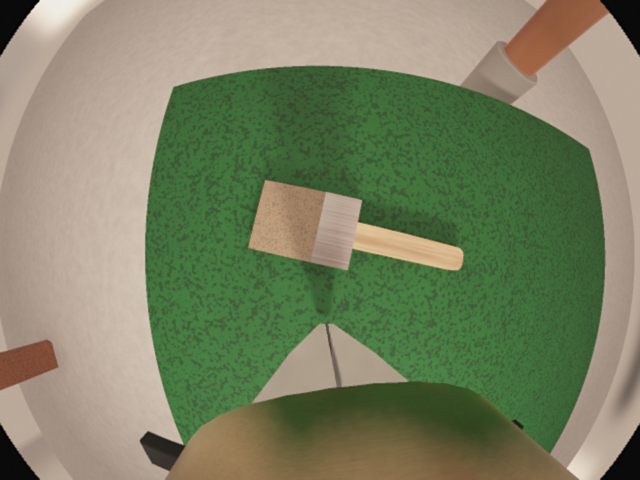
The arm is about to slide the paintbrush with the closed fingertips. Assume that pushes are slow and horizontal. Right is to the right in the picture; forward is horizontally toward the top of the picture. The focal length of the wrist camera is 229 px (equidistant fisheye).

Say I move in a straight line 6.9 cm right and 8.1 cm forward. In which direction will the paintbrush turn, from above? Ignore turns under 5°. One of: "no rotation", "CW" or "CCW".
CCW
